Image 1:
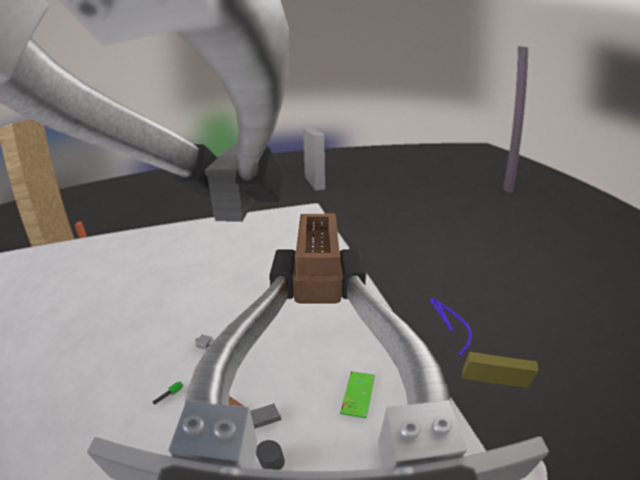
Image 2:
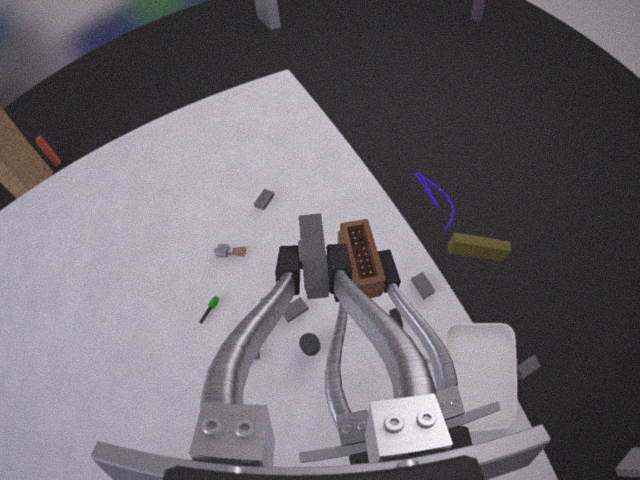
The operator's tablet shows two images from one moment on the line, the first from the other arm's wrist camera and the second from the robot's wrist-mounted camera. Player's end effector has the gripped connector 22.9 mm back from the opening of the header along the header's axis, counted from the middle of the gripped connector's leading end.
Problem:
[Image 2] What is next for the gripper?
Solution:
Swing the gripped connector's tail end 3° to the far side, pivoting on its leading end. Roll it 4° counterclockwise, as seen from its tail end. Move the gripped connector 2.63 cm right and 2.22 cm to the far side. Then push it straight in.
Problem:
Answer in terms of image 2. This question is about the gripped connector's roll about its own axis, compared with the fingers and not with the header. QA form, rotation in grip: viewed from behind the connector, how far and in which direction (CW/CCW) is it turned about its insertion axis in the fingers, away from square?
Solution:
3° CCW
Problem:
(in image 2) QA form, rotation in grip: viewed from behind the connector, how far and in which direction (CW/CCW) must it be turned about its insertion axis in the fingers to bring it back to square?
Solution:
3° CW
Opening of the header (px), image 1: (317, 232)
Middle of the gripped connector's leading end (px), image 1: (242, 200)
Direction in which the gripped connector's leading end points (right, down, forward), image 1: [0.00, 0.86, 0.51]
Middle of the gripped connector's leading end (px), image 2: (315, 265)
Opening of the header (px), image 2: (361, 250)
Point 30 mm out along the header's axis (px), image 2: (366, 224)
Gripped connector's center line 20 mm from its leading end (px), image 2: (313, 249)
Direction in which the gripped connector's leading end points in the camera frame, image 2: [0.03, 0.47, 0.88]
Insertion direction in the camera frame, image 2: [0.04, 0.52, 0.86]
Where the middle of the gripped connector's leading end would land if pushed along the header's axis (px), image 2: (316, 282)
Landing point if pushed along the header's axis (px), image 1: (247, 248)
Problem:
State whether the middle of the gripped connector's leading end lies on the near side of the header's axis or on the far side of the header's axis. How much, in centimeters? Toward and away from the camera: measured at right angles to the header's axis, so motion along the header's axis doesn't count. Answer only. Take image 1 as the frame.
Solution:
Near side, 1.16 cm
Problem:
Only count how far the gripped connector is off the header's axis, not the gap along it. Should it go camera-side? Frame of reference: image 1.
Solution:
No.
